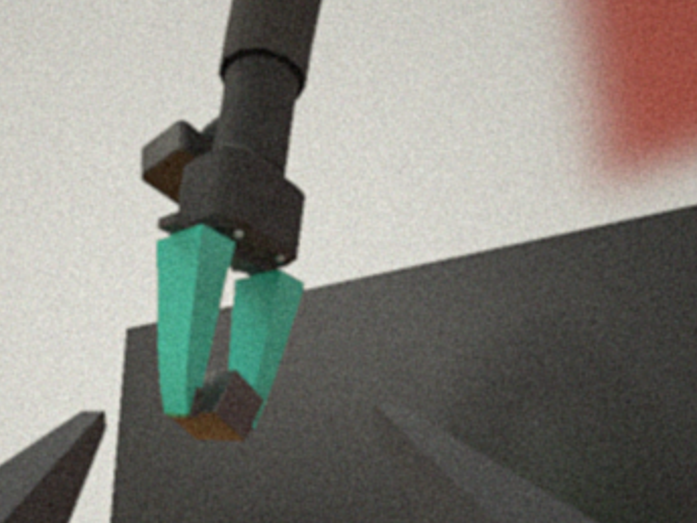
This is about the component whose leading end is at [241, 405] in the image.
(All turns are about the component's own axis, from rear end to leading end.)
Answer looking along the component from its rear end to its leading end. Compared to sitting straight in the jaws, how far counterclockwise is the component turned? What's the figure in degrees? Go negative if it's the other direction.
25
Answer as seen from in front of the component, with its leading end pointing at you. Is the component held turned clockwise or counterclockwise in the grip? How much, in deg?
Clockwise, 25 deg
